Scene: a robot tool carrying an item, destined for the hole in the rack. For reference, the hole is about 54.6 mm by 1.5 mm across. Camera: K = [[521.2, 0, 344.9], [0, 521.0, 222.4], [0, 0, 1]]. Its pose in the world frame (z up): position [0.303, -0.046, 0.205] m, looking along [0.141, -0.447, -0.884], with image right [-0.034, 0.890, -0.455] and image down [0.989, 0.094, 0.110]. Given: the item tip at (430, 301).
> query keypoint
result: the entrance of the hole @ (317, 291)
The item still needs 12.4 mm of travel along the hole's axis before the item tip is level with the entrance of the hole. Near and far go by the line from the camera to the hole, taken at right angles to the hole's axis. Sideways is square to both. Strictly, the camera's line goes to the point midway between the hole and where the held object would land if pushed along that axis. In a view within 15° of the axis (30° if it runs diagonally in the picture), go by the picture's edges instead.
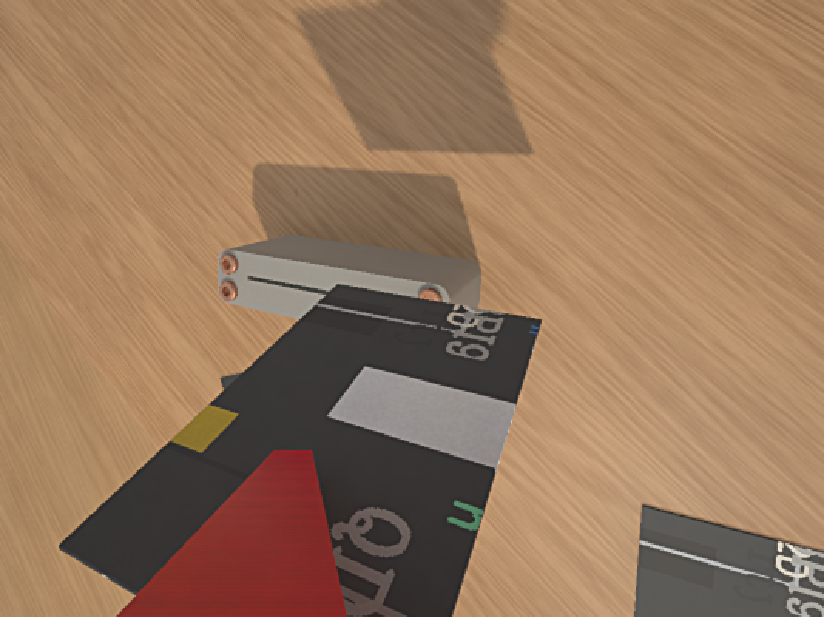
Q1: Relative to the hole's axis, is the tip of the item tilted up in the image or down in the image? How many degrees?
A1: 11 deg up
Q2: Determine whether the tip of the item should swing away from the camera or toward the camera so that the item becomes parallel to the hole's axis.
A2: away
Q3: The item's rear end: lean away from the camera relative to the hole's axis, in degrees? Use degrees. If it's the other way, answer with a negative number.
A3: 9
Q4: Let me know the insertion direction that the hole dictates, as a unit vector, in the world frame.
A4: [0.00, 0.00, -1.00]
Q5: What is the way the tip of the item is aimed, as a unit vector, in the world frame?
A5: [-0.24, 0.01, -0.97]
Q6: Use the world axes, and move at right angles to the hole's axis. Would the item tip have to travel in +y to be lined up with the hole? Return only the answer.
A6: no
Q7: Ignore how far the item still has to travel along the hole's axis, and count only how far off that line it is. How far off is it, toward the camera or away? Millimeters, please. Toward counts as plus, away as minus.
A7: +36.7 mm
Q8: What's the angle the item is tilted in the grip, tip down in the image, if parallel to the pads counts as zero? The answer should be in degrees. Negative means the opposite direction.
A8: -9
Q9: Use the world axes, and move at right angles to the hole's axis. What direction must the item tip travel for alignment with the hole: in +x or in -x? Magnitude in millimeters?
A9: 6.6 mm +x
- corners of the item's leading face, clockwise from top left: (342, 284), (535, 317), (535, 321), (342, 287)
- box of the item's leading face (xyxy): [342, 284, 535, 321]
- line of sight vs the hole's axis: 33 deg
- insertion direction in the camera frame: [0.46, -0.11, 0.88]
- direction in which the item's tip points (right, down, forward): [0.46, -0.35, 0.82]
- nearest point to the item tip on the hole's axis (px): (296, 300)
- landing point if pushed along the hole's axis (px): (444, 290)
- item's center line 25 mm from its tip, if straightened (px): (394, 329)
